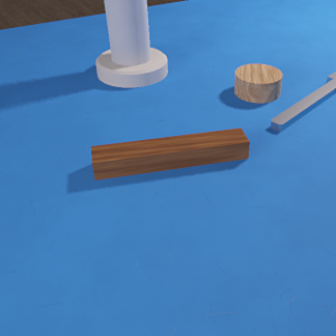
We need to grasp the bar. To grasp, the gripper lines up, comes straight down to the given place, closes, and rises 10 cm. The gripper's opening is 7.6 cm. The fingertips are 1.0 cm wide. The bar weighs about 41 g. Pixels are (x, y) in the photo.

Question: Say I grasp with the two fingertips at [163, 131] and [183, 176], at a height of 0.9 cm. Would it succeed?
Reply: Yes
